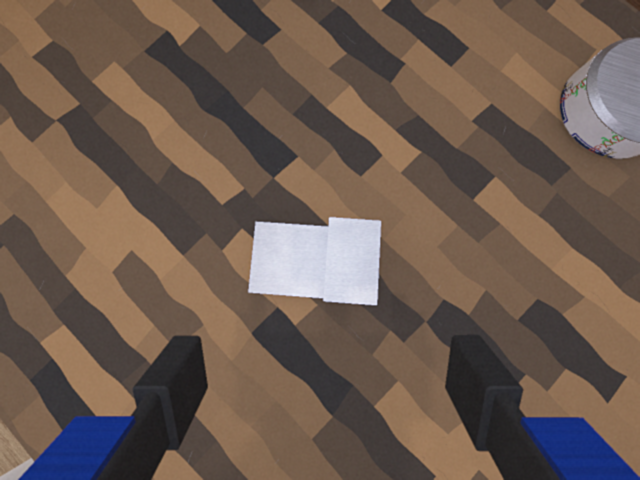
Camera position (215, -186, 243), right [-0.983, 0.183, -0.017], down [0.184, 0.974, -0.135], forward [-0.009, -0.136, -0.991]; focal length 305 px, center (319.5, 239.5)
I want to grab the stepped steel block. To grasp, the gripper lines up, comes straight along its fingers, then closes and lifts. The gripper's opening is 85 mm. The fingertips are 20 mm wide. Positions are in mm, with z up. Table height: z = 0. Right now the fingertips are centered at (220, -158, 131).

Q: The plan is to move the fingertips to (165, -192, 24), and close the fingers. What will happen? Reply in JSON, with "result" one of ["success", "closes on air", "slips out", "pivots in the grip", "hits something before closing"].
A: {"result": "hits something before closing"}

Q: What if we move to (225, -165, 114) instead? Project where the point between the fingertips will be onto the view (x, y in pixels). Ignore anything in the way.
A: (311, 337)

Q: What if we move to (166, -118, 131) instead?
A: (505, 455)

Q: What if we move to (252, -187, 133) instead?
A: (222, 298)

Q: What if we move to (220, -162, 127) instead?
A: (323, 349)
